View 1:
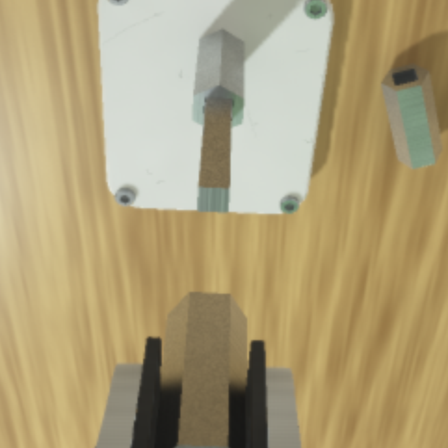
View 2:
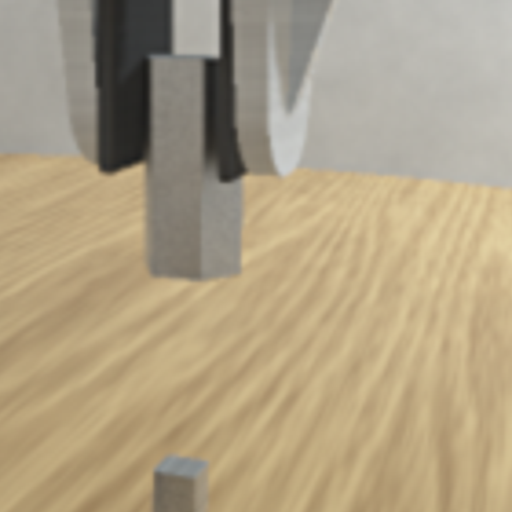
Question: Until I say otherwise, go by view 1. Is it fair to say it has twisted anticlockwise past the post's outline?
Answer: Yes

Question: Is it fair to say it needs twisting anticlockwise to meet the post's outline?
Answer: No

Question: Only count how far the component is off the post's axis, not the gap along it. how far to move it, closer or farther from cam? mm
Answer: closer, 3.3 mm

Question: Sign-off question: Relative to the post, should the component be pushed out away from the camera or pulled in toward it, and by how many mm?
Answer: In toward the camera, 3.3 mm
